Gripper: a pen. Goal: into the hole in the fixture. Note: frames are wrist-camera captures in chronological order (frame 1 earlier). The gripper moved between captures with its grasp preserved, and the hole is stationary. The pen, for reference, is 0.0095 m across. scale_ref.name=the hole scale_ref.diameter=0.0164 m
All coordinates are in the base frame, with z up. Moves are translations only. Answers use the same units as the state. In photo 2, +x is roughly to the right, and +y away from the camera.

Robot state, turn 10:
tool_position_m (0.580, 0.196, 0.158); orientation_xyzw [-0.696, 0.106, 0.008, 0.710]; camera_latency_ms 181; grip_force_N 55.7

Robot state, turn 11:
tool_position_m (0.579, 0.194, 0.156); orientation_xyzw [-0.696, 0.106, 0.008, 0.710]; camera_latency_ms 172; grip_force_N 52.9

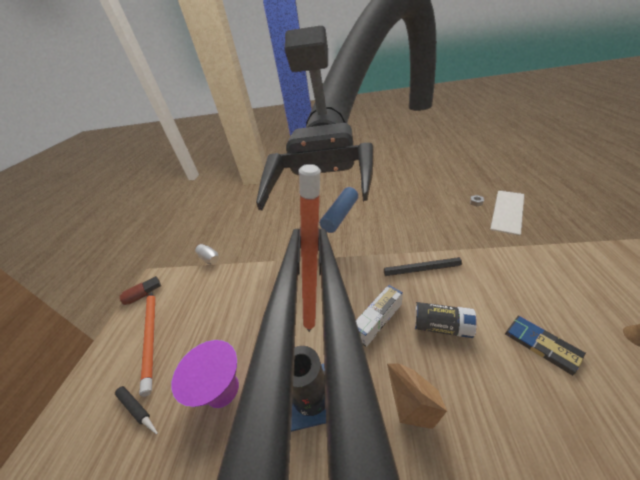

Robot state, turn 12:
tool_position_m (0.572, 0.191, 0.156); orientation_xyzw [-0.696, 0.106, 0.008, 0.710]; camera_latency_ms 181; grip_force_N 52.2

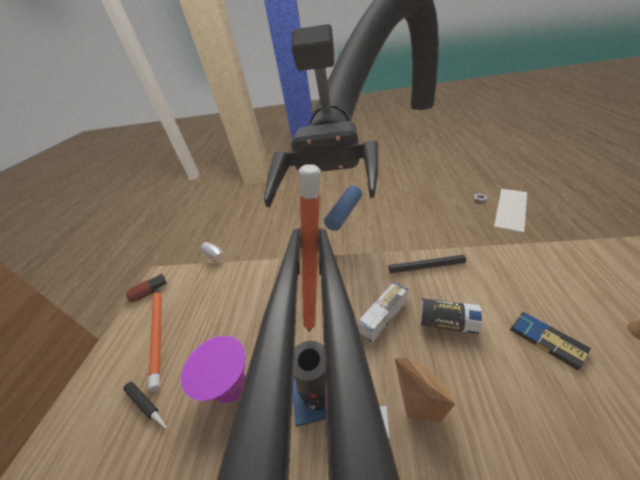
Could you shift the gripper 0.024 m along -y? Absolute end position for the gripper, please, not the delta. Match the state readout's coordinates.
(0.572, 0.167, 0.156)
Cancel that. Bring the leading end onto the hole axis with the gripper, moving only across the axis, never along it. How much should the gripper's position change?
(-0.004, -0.019, 0.000)
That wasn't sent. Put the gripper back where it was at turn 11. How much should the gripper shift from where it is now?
(0.007, 0.003, 0.000)
